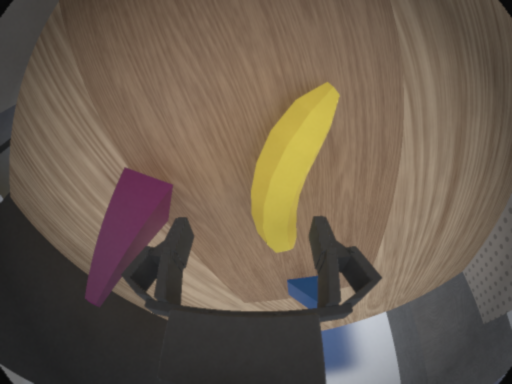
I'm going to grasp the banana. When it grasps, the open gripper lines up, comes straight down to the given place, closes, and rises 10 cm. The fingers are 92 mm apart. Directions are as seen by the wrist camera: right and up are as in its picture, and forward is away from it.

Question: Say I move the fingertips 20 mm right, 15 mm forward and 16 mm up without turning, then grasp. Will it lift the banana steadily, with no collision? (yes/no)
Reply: yes

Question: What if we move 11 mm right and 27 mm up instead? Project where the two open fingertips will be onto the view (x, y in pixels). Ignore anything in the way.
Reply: (203, 192) and (324, 190)

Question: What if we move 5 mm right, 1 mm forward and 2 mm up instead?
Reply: (197, 225) and (315, 224)
